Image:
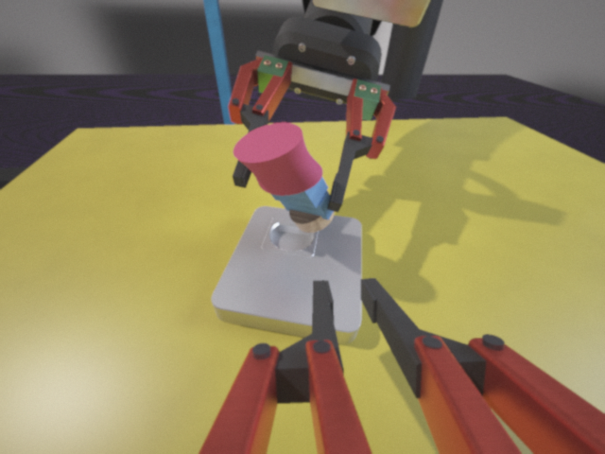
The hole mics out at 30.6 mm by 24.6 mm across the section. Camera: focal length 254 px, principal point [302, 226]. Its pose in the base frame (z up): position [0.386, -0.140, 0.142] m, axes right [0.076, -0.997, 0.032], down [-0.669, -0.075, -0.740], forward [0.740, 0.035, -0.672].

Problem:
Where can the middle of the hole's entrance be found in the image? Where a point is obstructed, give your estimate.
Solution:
[292, 234]
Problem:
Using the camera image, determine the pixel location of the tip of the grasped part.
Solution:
[315, 216]
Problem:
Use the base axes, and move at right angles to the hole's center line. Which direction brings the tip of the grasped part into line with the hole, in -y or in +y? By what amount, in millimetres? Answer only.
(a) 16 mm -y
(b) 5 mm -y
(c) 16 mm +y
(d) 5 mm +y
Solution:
c
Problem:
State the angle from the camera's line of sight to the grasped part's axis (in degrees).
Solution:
45°
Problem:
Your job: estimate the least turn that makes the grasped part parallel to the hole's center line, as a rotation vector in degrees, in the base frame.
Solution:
[27, 11, 0]
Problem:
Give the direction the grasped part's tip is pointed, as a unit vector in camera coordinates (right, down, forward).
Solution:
[0.44, 0.55, 0.71]
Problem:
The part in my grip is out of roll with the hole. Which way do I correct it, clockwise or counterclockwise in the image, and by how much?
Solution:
Counterclockwise, by 25°.
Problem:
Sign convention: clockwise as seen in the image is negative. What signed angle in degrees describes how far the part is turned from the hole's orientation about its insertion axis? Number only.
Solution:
-25
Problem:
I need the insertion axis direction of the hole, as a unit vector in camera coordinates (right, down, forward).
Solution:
[-0.03, 0.74, 0.67]
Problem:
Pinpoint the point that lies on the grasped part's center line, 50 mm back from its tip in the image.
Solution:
[277, 159]
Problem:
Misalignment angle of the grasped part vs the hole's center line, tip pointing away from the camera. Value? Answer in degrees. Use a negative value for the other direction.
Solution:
11
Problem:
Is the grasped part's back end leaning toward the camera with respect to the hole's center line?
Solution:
Yes
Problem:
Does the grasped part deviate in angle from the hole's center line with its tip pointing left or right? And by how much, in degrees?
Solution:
Right, 27°
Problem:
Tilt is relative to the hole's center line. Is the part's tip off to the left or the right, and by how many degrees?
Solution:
The right, 27°
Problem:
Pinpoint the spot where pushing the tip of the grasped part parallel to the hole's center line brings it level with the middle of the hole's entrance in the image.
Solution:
[313, 236]
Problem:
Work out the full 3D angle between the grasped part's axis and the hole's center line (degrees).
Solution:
29°
